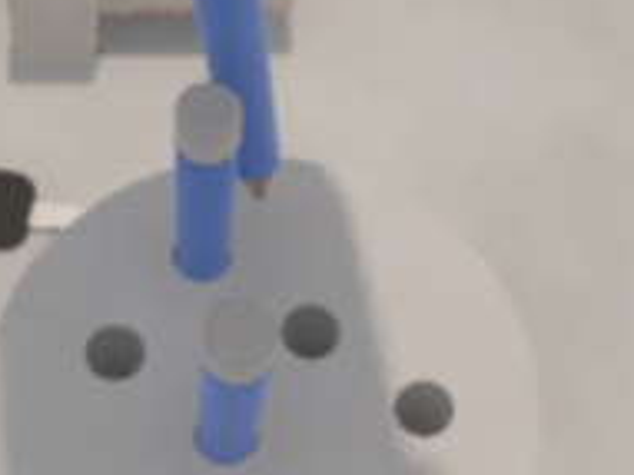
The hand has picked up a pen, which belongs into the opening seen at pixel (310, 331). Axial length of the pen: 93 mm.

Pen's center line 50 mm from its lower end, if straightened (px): (279, 40)
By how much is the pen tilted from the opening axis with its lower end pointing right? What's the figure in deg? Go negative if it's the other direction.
7
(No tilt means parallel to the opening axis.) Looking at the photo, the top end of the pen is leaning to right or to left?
left
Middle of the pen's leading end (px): (259, 198)
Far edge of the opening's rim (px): (315, 304)
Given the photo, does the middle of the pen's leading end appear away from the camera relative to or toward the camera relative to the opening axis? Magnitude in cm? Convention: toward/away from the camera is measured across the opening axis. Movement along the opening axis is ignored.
Away, 2.45 cm
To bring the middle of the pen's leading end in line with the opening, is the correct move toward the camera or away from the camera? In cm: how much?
Toward, 2.45 cm
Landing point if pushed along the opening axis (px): (259, 198)
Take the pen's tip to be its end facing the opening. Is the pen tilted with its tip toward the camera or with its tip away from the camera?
It's tilted 3° with its tip away from the camera.
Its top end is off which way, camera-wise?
Toward the camera.
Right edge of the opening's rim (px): (340, 337)
